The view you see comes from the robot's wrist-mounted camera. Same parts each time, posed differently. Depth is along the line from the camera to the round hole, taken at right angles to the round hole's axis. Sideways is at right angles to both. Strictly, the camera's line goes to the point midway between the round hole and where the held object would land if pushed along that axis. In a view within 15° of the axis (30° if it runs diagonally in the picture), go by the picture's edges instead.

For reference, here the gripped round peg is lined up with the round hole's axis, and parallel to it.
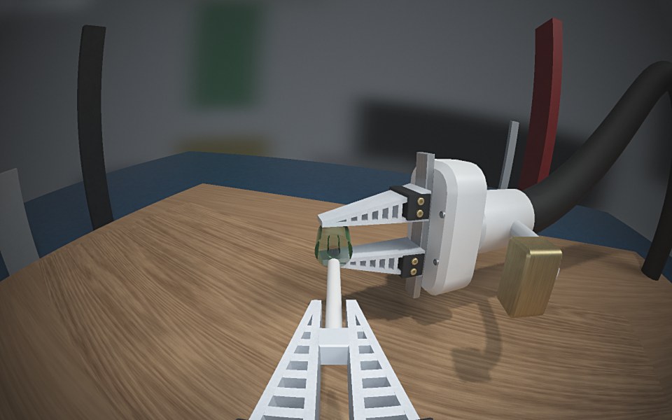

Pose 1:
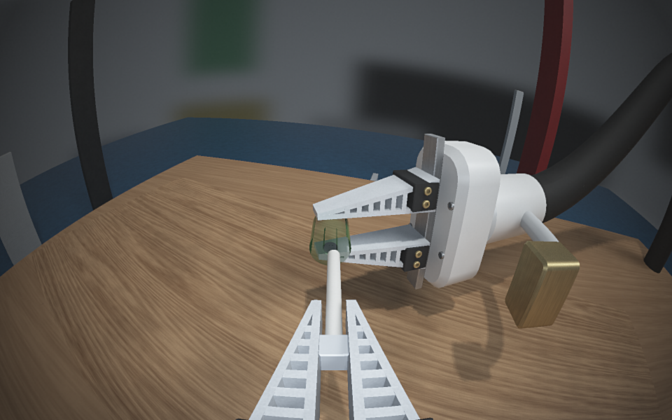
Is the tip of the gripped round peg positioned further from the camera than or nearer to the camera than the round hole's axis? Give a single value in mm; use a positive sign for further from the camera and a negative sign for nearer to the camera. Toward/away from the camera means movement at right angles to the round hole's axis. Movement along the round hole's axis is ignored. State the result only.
1.8
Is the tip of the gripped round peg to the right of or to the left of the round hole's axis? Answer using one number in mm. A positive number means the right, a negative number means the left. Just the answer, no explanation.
1.8
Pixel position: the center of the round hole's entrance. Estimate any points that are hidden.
(330, 248)
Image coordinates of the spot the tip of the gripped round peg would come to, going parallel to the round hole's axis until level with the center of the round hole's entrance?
(333, 251)

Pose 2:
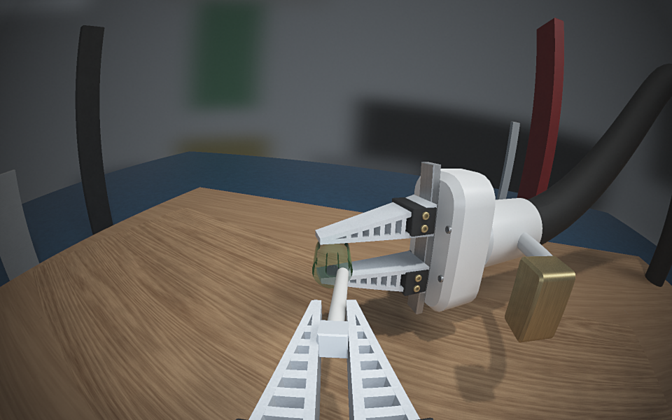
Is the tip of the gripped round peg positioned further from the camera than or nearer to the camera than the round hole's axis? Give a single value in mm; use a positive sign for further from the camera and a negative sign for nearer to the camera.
0.2
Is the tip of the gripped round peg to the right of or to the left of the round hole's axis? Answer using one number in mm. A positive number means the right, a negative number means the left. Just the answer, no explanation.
5.5
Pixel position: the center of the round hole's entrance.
(332, 271)
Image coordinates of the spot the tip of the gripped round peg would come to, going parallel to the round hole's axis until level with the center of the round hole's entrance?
(342, 271)

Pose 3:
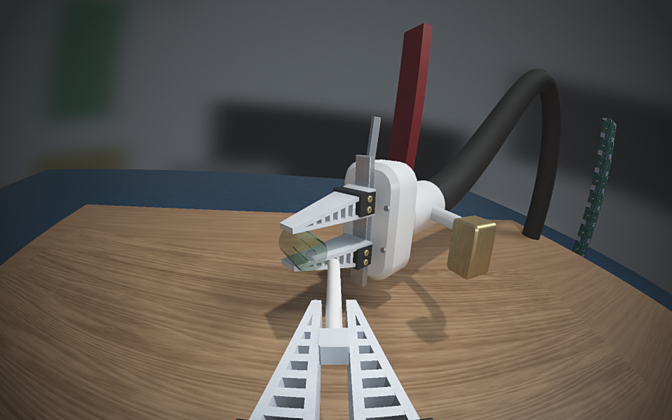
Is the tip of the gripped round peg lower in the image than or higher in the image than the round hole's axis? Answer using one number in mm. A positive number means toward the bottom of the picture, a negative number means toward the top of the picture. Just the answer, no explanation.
-4.6
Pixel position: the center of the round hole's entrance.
(311, 255)
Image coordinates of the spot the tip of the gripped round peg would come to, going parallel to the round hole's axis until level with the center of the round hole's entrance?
(314, 248)
